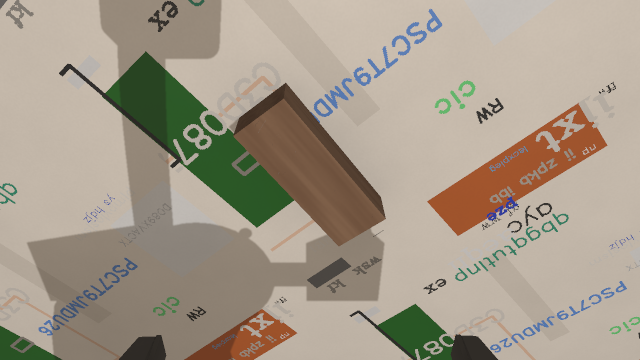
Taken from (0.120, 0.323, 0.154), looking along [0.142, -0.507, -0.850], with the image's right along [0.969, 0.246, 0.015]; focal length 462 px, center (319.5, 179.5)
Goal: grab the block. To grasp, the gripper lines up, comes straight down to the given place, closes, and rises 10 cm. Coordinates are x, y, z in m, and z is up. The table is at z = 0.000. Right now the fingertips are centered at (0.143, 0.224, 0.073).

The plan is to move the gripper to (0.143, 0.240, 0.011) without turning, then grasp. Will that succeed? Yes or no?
Yes
